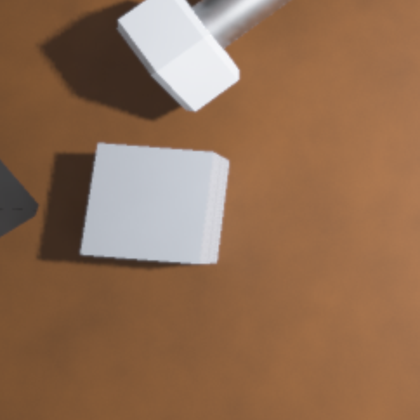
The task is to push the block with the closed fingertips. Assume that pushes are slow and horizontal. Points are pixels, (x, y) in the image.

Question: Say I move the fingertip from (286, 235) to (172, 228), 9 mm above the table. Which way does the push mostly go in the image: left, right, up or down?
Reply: left

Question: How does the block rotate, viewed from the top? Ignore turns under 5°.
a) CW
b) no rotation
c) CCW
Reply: a
